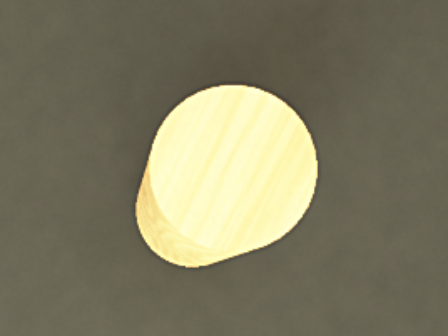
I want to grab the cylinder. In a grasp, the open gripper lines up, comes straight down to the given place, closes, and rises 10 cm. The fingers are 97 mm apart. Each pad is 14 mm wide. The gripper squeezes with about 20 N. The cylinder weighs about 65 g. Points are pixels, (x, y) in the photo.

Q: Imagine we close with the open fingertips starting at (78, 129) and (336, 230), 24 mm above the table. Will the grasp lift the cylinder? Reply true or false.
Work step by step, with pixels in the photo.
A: Way in: clear.
The fingers overlap it by 45 mm from their tips.
Width at the pads: 44 mm
Once gripped, the pads press on it head-on.
Weight: about 65 g
Center of mass: (209, 193), 7 mm horizontally from the middle of where it's gripped
The pads can hold that.
Answer: true
